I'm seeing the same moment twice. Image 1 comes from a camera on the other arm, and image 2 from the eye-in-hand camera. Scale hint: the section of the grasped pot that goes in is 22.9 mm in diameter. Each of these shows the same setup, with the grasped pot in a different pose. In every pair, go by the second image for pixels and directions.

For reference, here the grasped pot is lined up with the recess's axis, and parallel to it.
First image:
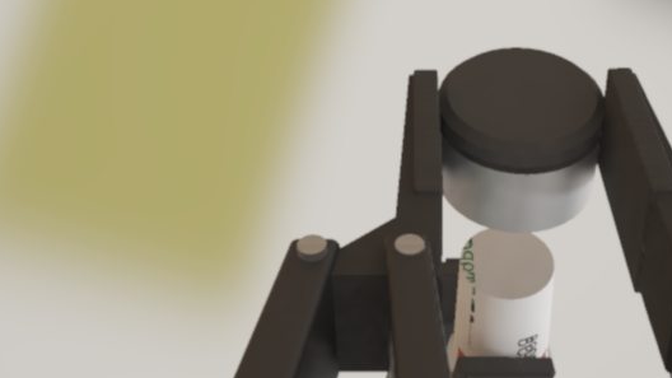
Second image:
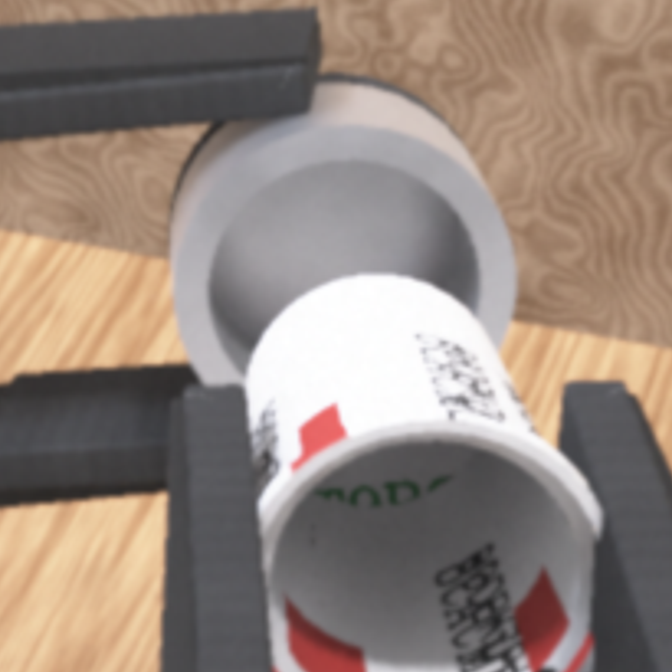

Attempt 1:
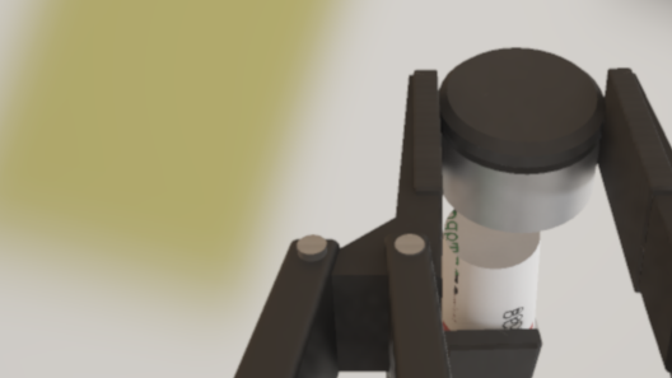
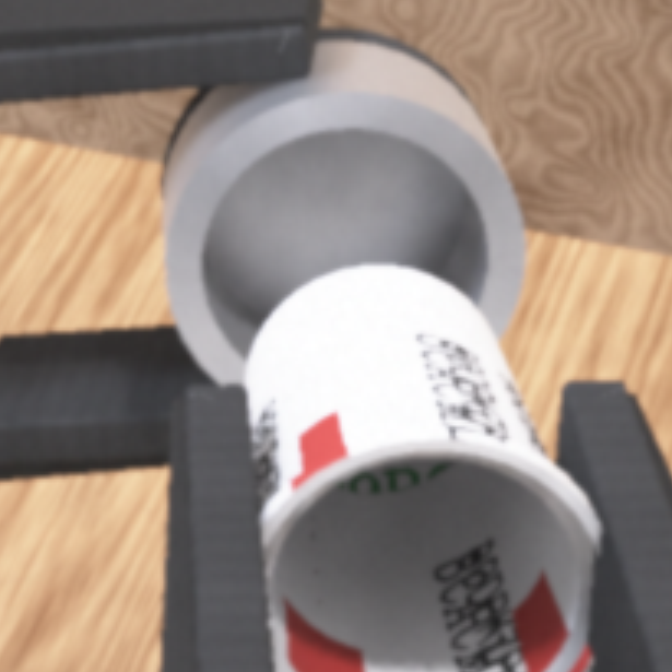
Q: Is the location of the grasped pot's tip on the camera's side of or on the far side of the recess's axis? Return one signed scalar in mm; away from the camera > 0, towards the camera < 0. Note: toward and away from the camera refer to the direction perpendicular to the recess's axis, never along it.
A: 4.2
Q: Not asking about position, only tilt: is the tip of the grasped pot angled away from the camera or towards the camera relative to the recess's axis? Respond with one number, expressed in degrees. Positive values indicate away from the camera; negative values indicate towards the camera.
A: 0
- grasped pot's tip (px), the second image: (373, 385)

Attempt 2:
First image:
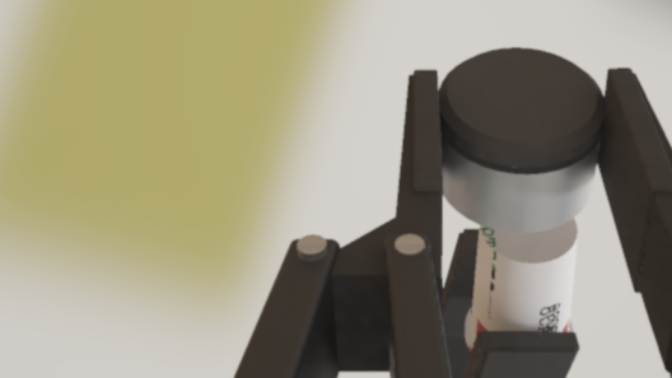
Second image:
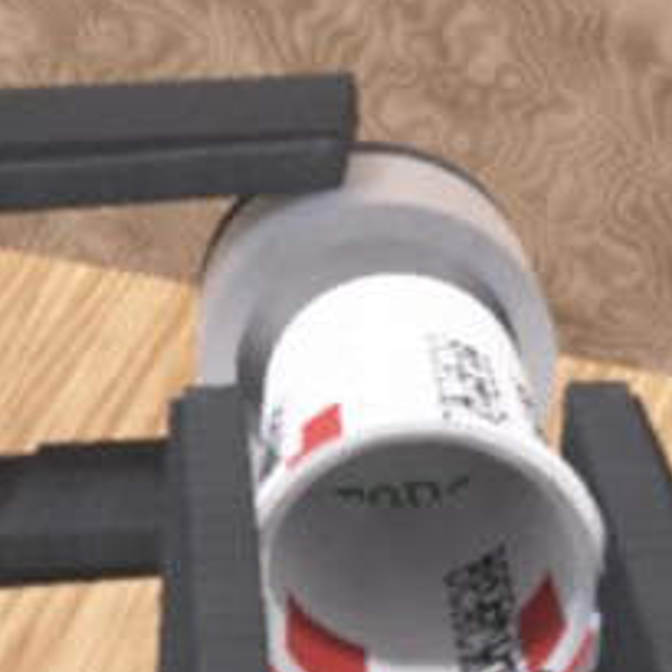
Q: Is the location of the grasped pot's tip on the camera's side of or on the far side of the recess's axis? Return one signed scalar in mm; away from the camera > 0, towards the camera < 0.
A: -4.3
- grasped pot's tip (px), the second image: (393, 396)
